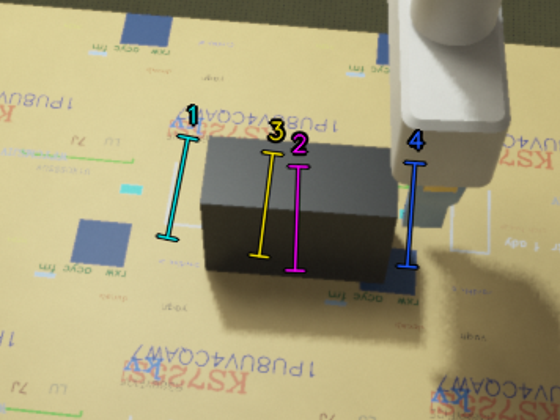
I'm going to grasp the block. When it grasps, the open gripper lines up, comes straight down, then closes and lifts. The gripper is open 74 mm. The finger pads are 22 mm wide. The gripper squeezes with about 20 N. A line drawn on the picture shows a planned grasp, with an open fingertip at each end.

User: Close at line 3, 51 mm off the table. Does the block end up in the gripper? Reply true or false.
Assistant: true
